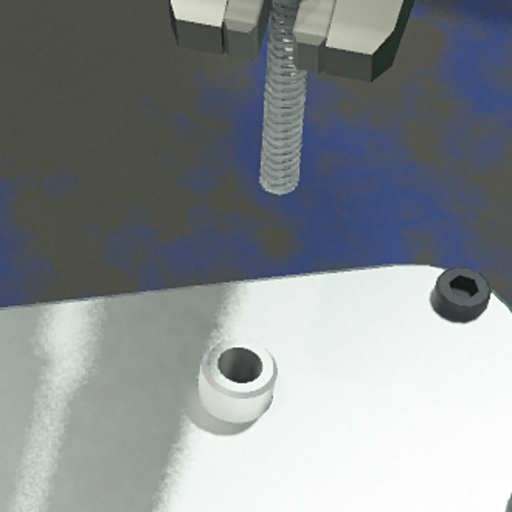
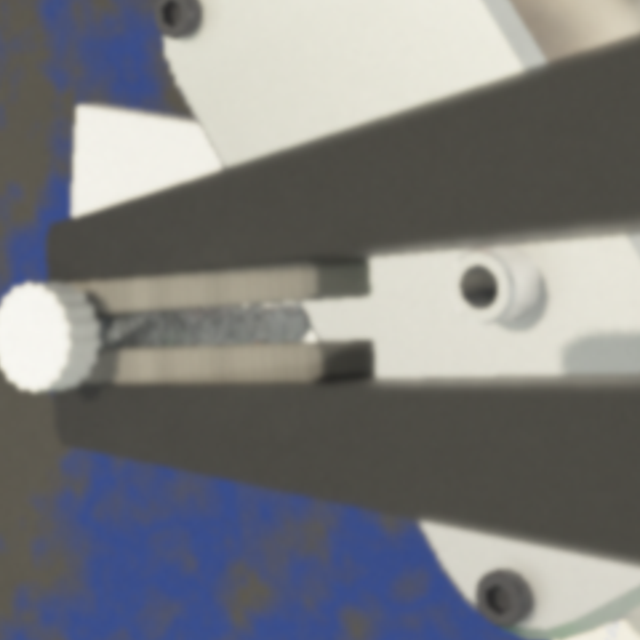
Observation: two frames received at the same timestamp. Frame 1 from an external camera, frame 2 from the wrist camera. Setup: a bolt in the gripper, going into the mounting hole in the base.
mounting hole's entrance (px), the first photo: (240, 365)
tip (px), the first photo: (278, 181)
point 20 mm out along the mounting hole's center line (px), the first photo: (273, 205)
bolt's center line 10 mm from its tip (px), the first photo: (285, 86)
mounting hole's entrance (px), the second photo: (479, 287)
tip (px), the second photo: (297, 323)
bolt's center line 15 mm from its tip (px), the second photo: (157, 330)
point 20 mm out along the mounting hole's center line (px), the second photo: (320, 318)
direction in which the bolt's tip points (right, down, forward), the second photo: [0.80, -0.03, 0.60]
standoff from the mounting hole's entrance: 22.7 mm
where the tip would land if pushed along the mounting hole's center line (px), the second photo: (479, 287)
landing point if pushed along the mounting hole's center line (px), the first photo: (240, 365)
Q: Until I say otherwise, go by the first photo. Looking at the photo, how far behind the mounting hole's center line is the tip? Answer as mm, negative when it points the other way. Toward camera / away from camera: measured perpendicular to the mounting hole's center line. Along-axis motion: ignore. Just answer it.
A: 0.0
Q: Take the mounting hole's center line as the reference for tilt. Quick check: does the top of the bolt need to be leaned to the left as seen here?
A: No.
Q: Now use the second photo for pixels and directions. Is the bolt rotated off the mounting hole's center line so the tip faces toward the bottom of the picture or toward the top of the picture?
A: down
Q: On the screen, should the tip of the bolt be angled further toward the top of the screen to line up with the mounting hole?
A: Yes
